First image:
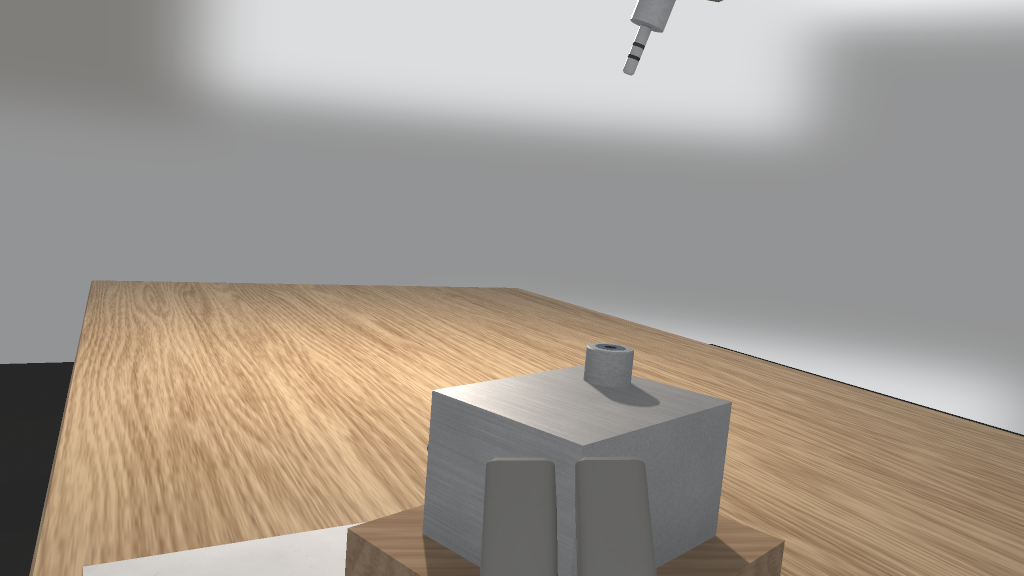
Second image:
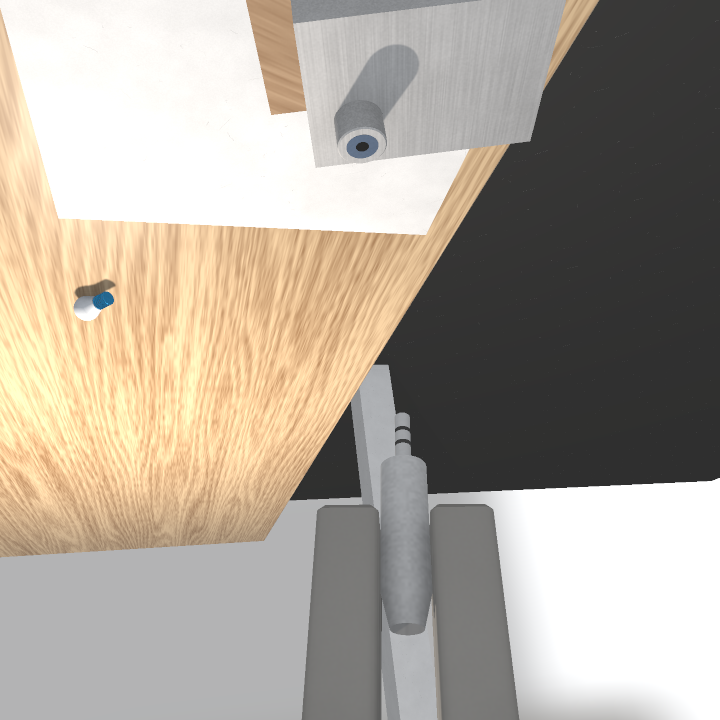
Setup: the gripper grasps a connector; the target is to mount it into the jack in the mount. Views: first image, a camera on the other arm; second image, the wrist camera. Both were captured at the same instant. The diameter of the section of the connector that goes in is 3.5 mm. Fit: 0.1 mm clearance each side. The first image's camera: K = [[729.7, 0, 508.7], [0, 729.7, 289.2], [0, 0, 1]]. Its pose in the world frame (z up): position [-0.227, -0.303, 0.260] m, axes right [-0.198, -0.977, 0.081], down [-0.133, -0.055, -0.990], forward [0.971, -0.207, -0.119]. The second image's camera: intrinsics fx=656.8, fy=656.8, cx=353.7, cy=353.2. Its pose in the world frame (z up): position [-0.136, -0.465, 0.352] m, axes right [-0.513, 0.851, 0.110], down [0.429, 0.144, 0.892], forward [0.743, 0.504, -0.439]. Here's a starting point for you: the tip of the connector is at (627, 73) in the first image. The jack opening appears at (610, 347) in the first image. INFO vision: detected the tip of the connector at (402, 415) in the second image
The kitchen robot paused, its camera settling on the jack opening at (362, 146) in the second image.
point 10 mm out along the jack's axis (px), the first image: (613, 314)
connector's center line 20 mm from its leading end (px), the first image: (655, 4)
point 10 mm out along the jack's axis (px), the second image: (366, 174)
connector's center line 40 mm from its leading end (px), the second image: (406, 584)
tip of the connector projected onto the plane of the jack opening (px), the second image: (362, 155)
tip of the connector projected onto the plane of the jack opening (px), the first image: (601, 345)
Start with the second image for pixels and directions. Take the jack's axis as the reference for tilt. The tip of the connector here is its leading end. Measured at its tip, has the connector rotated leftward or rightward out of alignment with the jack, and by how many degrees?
Rightward, 5.9°
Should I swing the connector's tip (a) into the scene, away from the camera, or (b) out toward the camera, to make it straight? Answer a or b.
b
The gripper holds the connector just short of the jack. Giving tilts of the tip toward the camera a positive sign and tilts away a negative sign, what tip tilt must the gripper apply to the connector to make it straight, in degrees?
+16.2°
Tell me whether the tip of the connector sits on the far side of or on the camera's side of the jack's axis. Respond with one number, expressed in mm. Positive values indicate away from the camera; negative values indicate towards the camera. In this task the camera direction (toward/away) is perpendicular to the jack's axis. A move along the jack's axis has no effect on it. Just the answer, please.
+3.6
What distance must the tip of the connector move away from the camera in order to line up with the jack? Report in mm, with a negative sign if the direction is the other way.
-3.6
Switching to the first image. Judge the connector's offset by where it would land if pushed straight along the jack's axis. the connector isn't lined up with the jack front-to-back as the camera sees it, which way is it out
back, away from the camera
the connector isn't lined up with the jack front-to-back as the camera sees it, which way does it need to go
forward, toward the camera
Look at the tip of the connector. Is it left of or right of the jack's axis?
left
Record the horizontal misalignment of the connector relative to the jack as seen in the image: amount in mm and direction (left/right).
2.9 mm left
